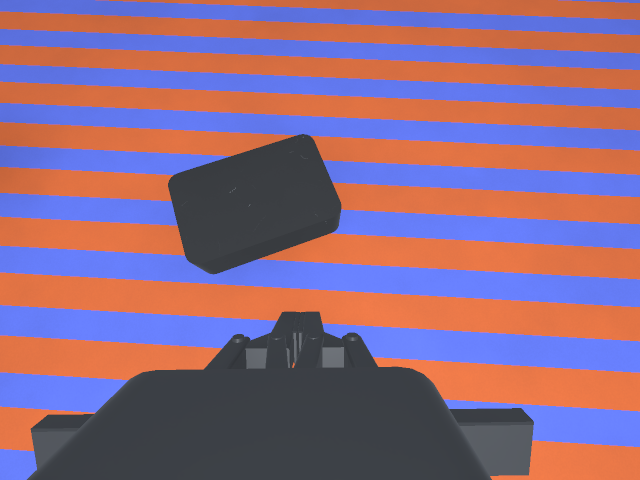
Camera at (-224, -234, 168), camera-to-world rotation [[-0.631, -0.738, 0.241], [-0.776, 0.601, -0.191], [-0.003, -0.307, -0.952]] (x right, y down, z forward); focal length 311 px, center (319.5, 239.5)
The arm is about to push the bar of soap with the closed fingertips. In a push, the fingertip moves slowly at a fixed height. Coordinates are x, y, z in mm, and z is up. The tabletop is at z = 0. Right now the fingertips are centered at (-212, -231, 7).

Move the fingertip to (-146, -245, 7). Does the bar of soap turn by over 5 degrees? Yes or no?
Yes
